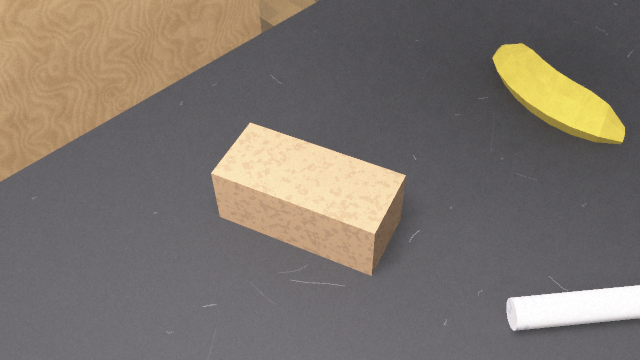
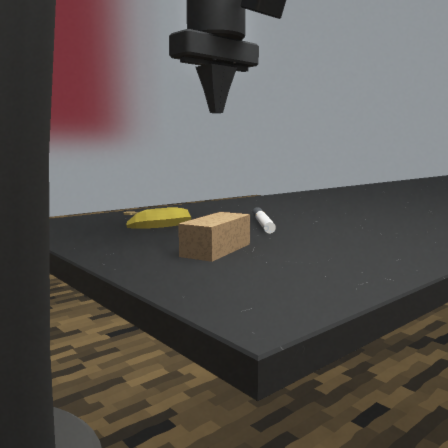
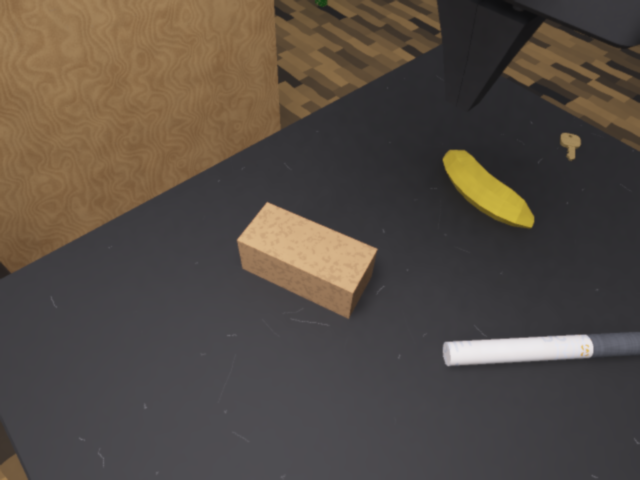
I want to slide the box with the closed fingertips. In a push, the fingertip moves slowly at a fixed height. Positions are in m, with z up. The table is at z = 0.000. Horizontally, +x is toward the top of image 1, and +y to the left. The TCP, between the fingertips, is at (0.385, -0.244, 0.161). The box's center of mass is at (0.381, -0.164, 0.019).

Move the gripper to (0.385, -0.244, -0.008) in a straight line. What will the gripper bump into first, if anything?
The table
